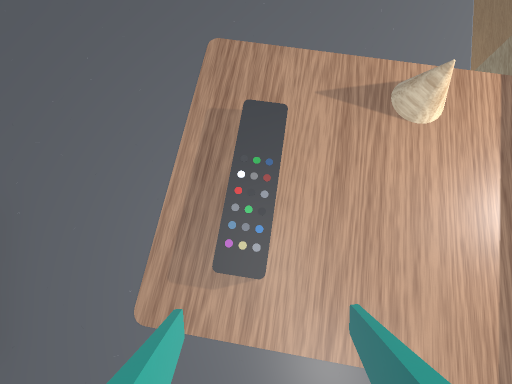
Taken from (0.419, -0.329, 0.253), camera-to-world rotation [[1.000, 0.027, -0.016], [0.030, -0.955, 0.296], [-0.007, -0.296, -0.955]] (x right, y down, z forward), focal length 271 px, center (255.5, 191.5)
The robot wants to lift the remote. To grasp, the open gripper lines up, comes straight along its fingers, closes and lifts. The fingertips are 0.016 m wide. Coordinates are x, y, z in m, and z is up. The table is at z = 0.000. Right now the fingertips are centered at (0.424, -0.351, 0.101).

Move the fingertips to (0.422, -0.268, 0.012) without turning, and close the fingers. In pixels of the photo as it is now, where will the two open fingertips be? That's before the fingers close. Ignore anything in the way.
(216, 208) and (309, 205)

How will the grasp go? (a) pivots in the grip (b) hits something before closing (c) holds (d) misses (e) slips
c
